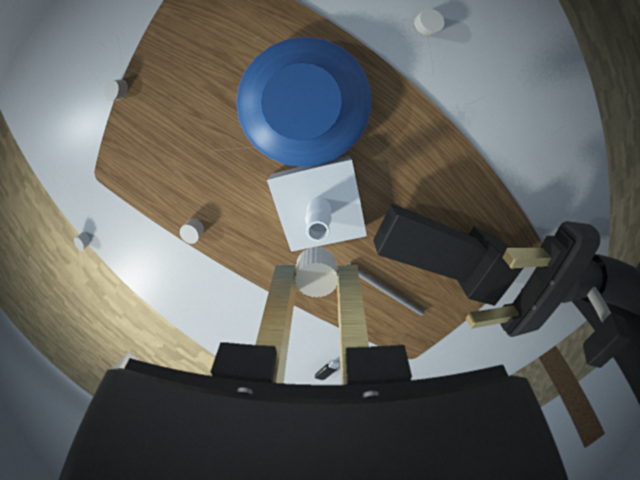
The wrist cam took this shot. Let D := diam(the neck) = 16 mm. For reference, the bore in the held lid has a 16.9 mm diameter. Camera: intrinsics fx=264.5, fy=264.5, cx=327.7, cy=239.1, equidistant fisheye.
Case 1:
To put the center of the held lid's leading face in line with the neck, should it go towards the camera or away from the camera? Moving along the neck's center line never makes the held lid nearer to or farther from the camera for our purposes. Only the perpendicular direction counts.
Away
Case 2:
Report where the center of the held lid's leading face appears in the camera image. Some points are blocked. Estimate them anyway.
(316, 264)
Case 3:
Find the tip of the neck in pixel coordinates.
(317, 231)
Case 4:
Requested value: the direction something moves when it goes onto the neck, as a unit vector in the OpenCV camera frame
[-0.01, -0.49, 0.87]
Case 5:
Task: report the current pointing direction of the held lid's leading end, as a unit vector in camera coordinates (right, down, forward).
[-0.03, -0.47, 0.88]
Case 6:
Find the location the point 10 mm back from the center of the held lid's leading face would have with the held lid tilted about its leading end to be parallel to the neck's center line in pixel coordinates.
(316, 275)
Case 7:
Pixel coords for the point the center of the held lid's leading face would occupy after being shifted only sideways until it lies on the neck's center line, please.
(315, 273)
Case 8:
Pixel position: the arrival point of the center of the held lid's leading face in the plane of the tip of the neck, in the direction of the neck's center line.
(318, 223)
